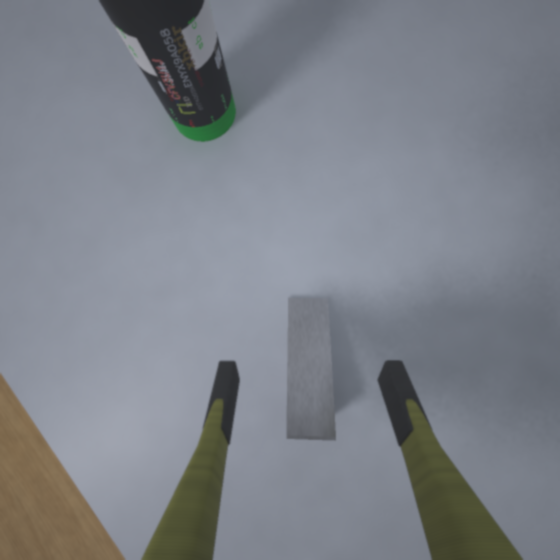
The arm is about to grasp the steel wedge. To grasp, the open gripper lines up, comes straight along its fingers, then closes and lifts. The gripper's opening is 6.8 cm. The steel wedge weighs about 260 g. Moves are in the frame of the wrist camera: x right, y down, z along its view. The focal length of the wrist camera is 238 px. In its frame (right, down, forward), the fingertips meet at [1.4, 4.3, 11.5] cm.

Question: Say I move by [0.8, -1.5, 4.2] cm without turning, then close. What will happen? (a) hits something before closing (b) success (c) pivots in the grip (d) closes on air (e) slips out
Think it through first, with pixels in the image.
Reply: Open fingertips: [261, 323] and [365, 322]
Their height above the table: 1.1 cm
Way in: clear.
The fingers overlap it by 0.8 cm from their tips.
Width at the pads: 2.7 cm
Once gripped, the pads press on it about 5° from head-on.
Weight: about 260 g
Center of mass: [308, 376]
The pads can hold that.
Answer: b
